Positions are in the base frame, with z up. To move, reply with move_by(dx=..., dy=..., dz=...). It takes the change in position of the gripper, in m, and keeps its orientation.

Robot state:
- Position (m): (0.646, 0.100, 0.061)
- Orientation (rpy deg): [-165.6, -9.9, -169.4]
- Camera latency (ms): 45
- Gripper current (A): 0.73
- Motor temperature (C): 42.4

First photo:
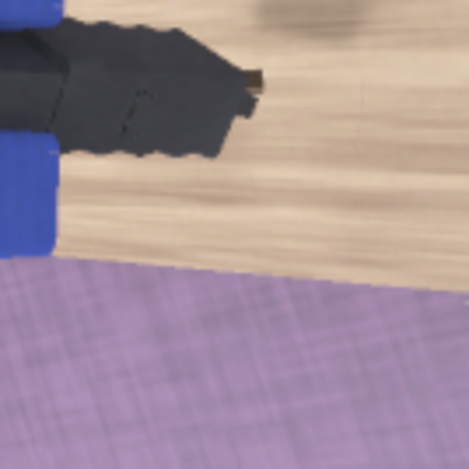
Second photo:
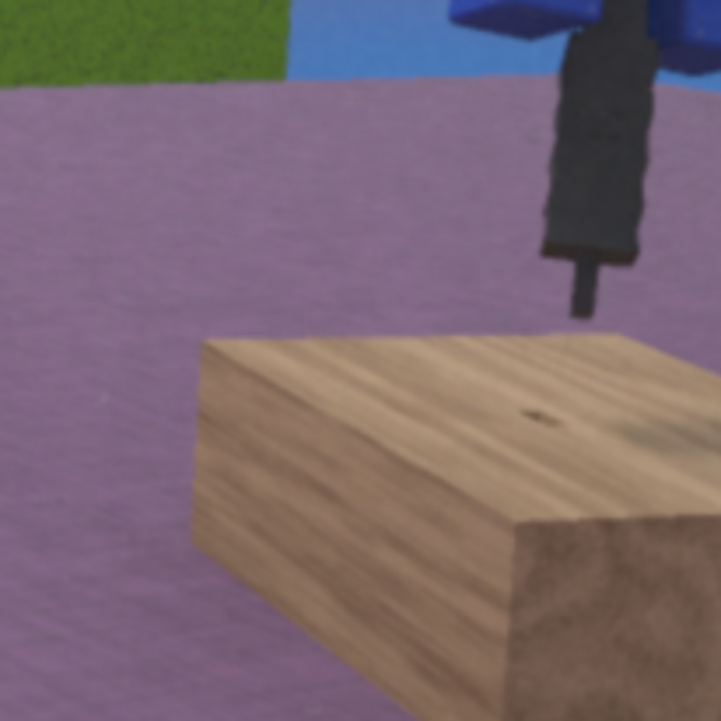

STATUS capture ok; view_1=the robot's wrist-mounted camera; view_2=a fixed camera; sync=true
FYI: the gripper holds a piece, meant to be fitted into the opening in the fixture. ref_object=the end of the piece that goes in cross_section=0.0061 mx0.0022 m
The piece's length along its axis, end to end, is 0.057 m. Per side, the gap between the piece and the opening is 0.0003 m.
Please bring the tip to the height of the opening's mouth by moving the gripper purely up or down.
move_by(dx=0.000, dy=0.000, dz=-0.012)
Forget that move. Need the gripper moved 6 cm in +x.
move_by(dx=0.060, dy=0.000, dz=0.000)
